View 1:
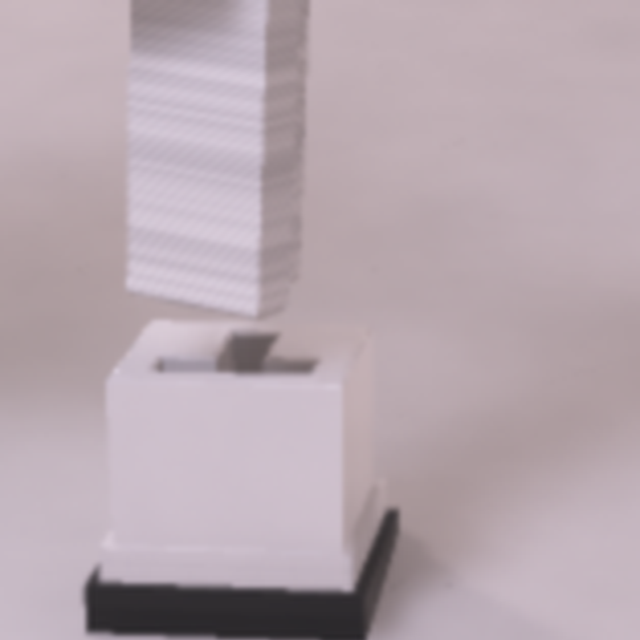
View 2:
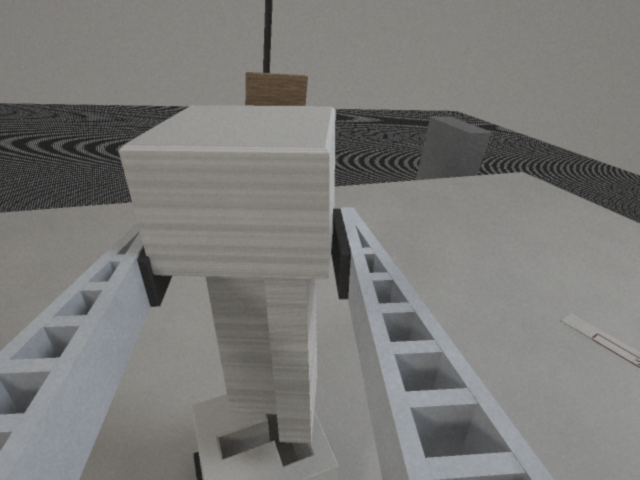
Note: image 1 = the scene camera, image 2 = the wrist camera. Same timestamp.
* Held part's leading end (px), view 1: (237, 295)
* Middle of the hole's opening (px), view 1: (242, 351)
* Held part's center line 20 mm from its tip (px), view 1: (239, 186)
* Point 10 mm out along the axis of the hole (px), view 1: (241, 299)
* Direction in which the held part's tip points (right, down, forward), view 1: [-0.03, 0.90, 0.44]
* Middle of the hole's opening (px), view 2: (260, 432)
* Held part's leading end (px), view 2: (273, 406)
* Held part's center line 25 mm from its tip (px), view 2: (268, 354)
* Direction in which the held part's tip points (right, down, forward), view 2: [0.00, 0.86, 0.50]
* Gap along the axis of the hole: 12.2 mm
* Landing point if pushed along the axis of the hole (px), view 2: (275, 426)
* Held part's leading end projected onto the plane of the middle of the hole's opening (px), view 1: (238, 359)

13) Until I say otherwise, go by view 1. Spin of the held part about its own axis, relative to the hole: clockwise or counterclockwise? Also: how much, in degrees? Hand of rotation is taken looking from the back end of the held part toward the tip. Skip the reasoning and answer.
25° clockwise

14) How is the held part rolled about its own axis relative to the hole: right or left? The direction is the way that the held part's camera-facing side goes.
Left

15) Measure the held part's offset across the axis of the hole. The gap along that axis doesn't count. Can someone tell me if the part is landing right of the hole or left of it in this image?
It's landing left of it.

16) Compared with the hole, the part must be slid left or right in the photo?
Right

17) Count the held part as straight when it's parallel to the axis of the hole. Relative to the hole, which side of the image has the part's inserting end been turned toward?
Left

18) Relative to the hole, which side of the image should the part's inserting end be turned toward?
Right

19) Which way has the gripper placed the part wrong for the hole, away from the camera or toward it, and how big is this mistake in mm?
Toward the camera, 5.8 mm.

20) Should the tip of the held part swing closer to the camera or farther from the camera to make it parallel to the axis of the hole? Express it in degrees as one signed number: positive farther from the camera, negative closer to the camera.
0

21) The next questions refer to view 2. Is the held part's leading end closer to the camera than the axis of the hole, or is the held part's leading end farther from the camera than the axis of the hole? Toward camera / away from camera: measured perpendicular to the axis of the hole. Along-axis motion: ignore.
Farther

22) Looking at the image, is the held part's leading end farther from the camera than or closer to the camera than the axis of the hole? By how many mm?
1.2 mm farther

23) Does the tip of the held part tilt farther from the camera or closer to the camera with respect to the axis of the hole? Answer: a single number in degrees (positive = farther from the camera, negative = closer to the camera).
-3

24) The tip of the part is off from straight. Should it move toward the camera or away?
away
